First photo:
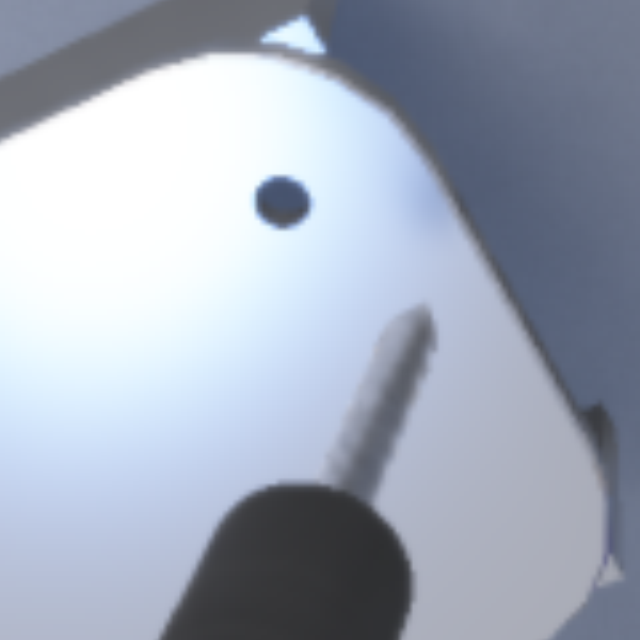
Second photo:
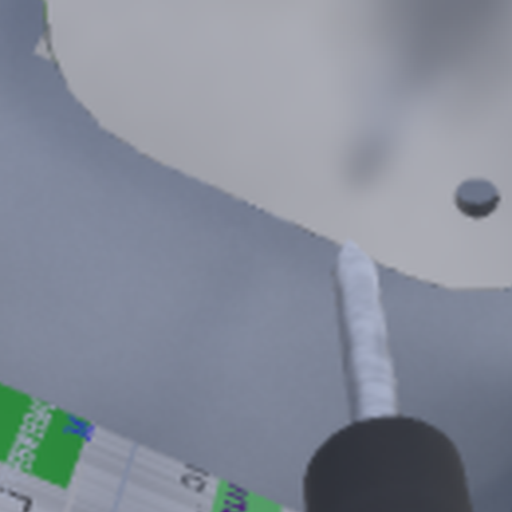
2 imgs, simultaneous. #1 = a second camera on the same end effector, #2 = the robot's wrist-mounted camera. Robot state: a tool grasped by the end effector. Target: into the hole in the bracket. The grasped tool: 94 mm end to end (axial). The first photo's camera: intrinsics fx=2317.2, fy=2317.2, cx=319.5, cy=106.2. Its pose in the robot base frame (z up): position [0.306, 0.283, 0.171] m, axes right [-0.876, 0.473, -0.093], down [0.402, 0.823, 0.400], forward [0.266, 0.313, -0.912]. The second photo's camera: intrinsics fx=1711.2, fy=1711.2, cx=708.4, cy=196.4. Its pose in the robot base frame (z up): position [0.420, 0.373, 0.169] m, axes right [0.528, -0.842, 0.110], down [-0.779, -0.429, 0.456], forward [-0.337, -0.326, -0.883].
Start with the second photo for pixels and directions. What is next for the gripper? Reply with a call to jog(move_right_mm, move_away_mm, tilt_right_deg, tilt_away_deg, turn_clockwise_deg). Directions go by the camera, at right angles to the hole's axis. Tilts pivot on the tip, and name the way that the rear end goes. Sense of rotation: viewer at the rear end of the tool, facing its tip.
jog(11.2, -2.8, -8, 1, 0)
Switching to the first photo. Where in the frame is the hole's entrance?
[282, 202]
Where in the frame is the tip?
[424, 304]
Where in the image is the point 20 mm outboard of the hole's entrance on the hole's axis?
[247, 341]
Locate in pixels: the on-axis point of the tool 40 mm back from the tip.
[297, 607]
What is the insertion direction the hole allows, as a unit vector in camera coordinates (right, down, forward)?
[0.09, -0.40, 0.91]
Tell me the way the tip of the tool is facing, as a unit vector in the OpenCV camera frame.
[0.21, -0.32, 0.92]
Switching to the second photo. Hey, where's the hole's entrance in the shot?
[476, 198]
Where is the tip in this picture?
[349, 241]
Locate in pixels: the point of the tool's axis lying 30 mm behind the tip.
[376, 429]
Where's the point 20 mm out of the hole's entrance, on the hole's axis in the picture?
[474, 307]
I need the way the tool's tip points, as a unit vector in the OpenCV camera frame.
[-0.25, -0.45, 0.86]
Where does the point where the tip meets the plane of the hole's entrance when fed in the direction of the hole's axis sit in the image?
[353, 214]
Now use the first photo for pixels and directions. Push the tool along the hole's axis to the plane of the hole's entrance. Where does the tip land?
[428, 268]
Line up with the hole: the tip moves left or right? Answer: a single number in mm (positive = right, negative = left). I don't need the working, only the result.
-11
